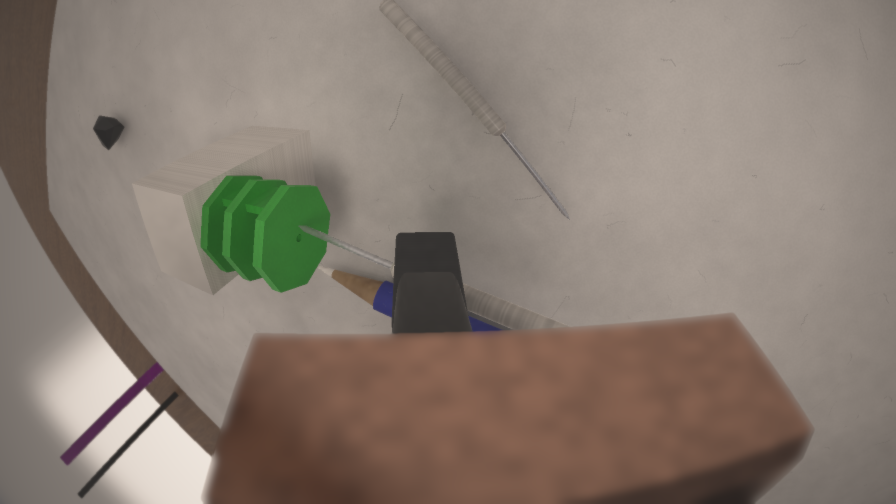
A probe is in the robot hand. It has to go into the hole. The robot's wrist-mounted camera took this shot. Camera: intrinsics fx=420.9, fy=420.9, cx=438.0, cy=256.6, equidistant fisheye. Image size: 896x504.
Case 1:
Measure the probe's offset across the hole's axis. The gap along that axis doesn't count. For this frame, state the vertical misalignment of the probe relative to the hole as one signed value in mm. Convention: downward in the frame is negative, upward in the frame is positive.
+4 mm

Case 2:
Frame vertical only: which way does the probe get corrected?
Toward the bottom

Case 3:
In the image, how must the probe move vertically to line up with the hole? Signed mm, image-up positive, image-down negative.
-4 mm

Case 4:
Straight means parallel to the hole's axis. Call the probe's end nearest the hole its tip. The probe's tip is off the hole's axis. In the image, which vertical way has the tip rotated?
Up

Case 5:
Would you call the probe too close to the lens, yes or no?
Yes

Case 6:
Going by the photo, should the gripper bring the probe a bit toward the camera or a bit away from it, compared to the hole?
A bit away from the camera, 2 mm.

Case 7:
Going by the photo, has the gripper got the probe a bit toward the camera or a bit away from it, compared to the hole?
A bit toward the camera, 2 mm.

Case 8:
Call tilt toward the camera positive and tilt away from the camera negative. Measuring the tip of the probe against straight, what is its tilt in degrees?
-4°

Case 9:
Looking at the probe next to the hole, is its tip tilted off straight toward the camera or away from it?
Its tip is tilted off away from the camera.

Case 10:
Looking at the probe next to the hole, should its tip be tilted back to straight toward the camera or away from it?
Its tip should be tilted back toward the camera.
